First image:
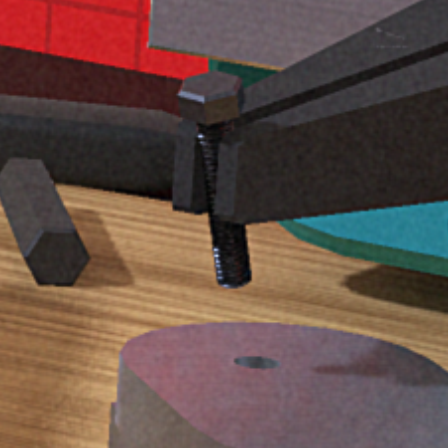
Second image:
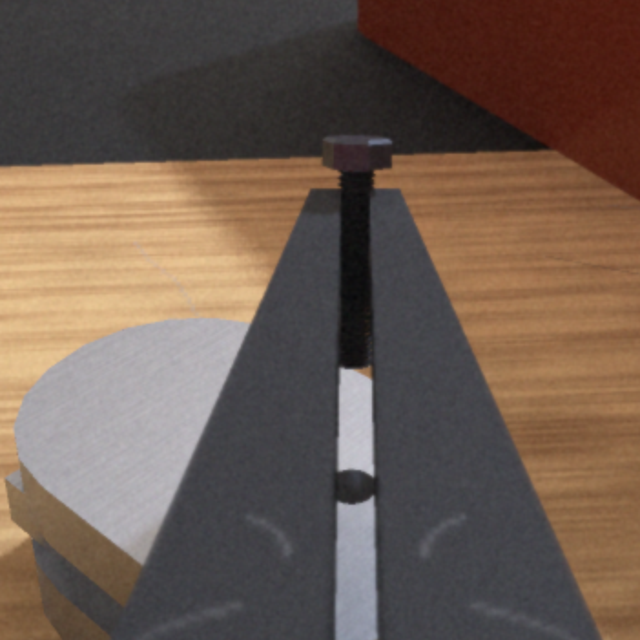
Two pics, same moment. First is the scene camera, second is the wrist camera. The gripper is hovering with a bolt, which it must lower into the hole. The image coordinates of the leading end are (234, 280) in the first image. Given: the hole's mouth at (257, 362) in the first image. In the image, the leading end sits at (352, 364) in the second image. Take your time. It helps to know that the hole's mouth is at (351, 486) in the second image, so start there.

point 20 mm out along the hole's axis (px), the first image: (275, 124)
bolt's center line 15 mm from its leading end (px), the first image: (213, 113)
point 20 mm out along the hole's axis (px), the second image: (350, 257)
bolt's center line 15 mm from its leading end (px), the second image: (356, 171)
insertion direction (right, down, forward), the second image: [0.00, 0.90, 0.43]
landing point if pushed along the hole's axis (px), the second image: (353, 445)
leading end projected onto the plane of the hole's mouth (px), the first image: (227, 373)
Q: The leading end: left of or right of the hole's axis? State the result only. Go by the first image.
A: left
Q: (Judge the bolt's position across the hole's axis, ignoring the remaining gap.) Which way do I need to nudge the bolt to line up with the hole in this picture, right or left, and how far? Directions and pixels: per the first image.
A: Right, 2.4 mm
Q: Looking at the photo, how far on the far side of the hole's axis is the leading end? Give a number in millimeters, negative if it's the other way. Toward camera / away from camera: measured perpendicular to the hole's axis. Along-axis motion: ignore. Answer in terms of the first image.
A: -4.2
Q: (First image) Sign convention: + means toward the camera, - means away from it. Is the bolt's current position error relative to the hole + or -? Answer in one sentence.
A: The error is +.
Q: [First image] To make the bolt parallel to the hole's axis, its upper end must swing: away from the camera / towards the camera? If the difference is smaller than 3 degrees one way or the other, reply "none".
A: away
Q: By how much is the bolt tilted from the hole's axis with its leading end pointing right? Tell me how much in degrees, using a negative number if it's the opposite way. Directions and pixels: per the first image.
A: 10
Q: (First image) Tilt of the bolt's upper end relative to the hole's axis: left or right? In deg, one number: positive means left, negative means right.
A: 10
